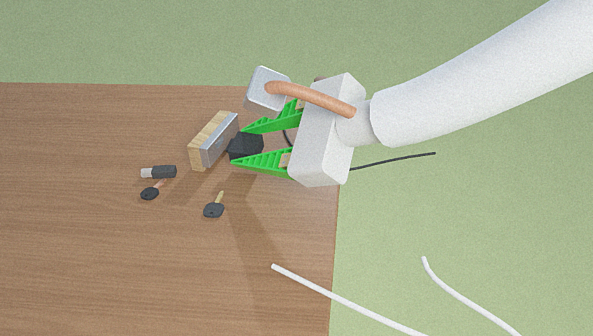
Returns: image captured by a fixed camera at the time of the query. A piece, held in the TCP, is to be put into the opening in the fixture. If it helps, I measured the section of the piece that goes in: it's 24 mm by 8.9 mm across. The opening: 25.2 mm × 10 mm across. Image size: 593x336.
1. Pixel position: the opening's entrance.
[219, 142]
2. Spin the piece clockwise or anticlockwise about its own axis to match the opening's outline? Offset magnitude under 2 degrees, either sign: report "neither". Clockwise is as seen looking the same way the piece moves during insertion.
clockwise
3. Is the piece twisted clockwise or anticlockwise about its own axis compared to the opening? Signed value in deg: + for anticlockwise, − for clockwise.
11
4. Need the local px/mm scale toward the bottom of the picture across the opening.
0.7
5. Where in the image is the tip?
[228, 146]
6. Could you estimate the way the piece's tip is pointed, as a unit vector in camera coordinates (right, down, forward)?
[-0.96, -0.15, 0.22]
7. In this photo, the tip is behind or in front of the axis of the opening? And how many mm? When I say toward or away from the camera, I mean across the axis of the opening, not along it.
Can't tell exactly from this view: probably between 18.0 mm in front and 5.0 mm in front. A closer look or another angle would help.
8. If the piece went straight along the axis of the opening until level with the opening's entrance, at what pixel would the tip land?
[216, 144]
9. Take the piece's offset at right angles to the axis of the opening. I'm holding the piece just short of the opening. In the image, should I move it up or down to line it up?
up
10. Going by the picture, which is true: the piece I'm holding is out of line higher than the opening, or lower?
lower
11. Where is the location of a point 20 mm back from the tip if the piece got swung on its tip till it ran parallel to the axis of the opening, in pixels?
[242, 148]
